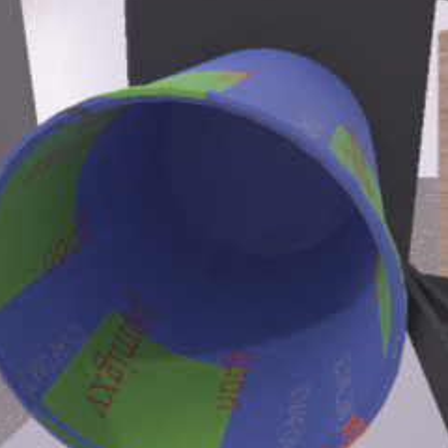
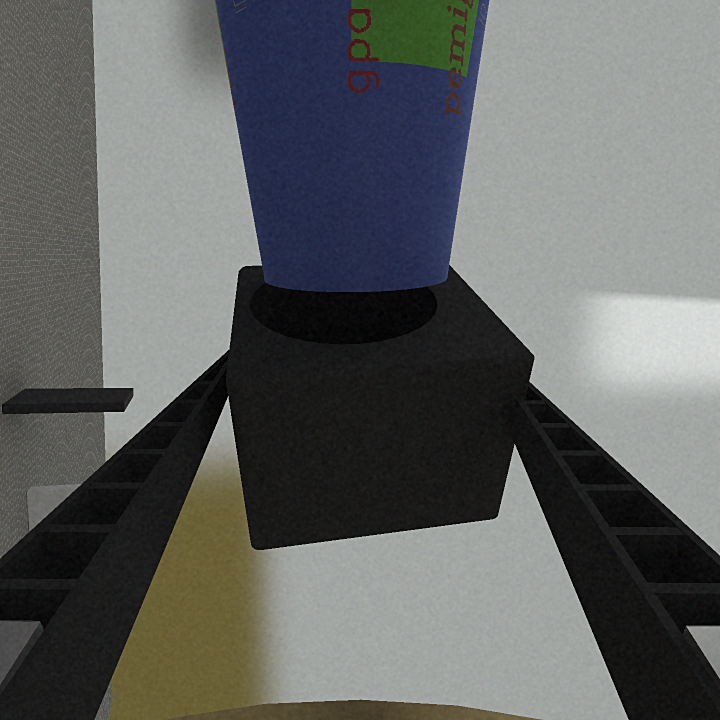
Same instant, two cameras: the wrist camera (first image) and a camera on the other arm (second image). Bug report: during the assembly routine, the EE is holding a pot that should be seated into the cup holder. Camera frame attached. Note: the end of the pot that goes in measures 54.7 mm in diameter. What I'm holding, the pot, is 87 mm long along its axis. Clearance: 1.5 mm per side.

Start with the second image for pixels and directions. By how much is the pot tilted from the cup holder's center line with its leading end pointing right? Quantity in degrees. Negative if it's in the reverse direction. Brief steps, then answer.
Leading end at [355, 277]
50 mm back along its center line: [353, 95]
If it were straight, that would be at [357, 91]
The difference has a component of 4.0 px left
At about 3.79 px/mm, that's 4.0 / 3.79 = 1.1 mm
Its tail end leans asin(1.1 / 50) = 1° that way, so its leading end points right
Final answer: 1
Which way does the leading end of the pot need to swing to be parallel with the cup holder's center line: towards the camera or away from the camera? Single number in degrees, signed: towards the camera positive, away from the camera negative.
-14
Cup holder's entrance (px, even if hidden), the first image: [260, 163]
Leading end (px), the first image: [263, 158]
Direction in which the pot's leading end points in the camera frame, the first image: [0.25, -0.42, 0.87]
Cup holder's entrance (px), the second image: [343, 298]
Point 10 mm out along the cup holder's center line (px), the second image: [343, 267]
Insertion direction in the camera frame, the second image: [-0.01, 0.86, 0.51]
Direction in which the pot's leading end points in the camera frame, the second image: [0.01, 0.96, 0.28]
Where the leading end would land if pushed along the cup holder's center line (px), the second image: [355, 297]
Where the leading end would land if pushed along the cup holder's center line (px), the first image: [261, 149]
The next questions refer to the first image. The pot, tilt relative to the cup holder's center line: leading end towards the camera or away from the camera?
Away
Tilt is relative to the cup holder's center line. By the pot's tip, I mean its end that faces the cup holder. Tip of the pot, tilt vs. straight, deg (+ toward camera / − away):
-4°
